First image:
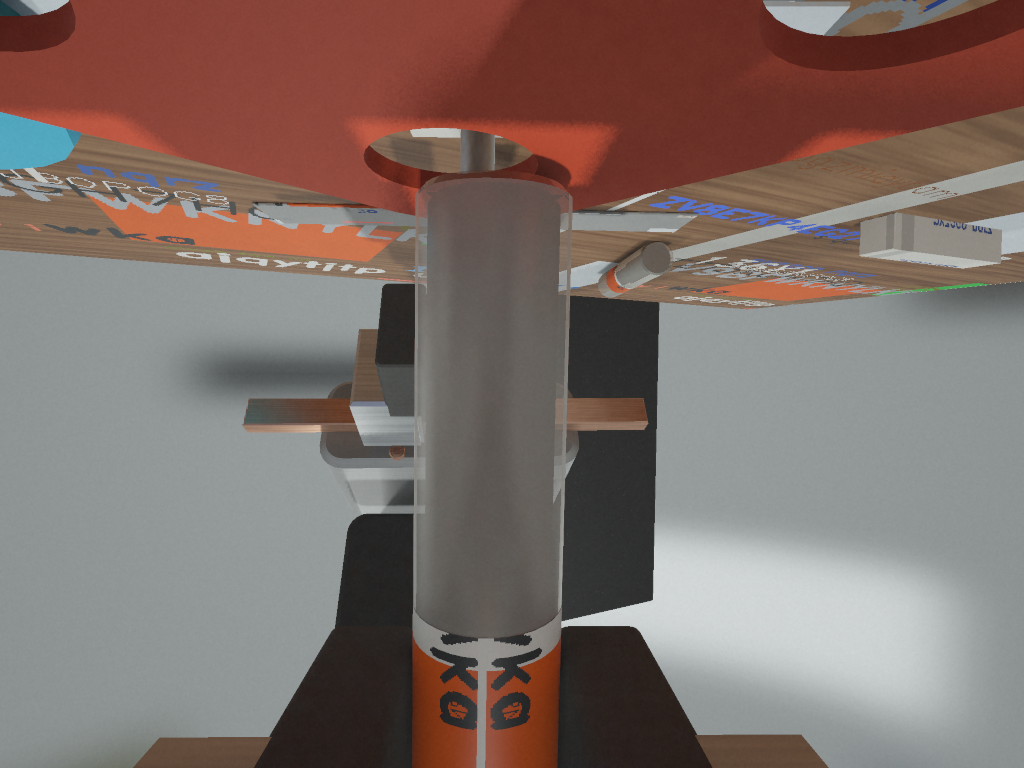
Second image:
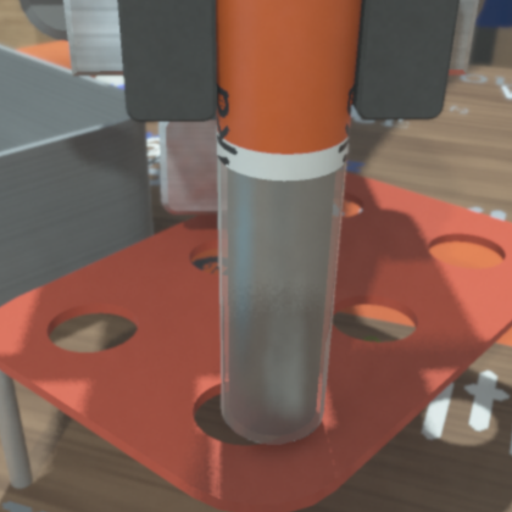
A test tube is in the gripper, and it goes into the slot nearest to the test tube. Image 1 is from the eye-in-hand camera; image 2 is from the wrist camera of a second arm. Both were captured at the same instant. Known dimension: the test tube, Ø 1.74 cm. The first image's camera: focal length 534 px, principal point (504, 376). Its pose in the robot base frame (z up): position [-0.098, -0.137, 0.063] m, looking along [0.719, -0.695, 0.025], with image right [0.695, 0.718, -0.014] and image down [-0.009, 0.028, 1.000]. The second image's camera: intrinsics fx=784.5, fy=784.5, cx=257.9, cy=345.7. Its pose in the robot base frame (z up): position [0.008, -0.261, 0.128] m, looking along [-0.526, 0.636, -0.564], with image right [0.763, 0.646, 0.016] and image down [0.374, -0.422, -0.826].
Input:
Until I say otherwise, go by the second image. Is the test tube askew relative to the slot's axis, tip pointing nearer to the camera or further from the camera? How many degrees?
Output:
3° further
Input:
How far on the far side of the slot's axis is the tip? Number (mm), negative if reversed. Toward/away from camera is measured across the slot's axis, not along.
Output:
-2
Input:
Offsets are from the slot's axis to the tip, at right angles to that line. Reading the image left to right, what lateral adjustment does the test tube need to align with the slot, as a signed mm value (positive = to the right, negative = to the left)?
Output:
-5 mm
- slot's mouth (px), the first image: (452, 165)
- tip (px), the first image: (494, 191)
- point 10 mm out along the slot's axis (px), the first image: (451, 260)
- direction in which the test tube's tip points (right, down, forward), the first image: [0.02, -1.00, -0.08]
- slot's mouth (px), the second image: (244, 410)
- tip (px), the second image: (272, 412)
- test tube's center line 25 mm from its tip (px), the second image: (277, 288)
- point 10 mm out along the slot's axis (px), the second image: (245, 363)
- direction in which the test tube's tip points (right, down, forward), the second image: [-0.02, 0.80, 0.61]
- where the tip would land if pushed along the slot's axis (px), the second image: (272, 419)
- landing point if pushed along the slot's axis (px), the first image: (494, 175)
